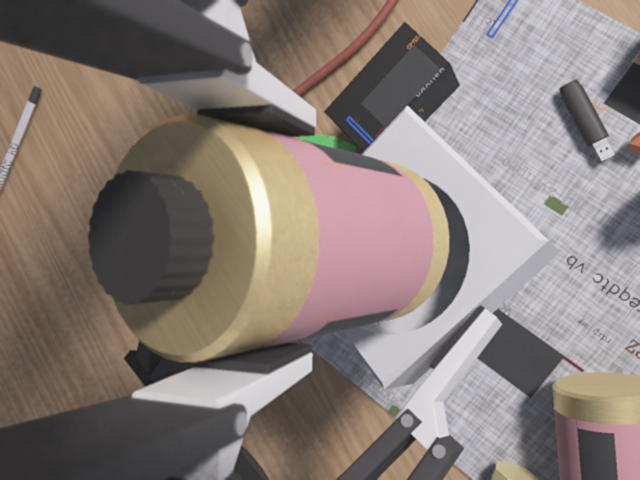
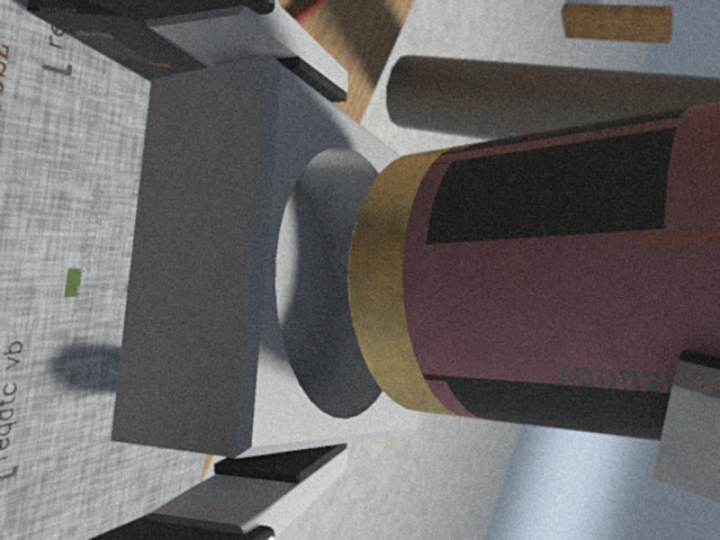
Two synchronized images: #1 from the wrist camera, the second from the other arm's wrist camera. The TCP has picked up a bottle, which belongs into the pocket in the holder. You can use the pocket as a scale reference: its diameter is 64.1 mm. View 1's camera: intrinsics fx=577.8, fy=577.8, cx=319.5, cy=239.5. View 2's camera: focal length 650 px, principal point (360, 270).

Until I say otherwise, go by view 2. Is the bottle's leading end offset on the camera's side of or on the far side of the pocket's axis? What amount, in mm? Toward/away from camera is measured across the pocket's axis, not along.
2.8 mm to the far side
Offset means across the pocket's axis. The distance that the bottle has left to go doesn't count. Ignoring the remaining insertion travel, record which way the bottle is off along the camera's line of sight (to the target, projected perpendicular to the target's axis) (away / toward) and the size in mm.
Away, 2.8 mm
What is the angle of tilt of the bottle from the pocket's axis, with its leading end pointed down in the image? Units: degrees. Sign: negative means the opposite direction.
0.3
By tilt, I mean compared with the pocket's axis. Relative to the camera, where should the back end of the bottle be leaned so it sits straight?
Away from the camera
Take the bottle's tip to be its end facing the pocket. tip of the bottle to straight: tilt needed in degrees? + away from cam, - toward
-9.9°
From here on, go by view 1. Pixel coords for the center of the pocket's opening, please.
(389, 252)
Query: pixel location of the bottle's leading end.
(376, 241)
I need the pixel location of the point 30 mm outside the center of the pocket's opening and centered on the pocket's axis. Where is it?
(356, 241)
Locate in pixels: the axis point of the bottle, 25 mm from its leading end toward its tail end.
(339, 240)
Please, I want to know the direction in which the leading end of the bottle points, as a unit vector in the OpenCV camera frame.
[0.58, 0.01, 0.81]
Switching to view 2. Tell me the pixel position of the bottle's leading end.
(421, 281)
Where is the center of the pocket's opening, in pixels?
(353, 282)
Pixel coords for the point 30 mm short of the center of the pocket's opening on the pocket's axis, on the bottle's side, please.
(474, 279)
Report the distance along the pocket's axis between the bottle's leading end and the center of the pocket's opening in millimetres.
16.4 mm
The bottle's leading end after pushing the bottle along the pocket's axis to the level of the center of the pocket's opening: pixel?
(358, 283)
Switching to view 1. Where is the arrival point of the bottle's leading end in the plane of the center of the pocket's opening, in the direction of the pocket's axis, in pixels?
(393, 247)
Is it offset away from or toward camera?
Toward
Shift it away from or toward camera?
Away
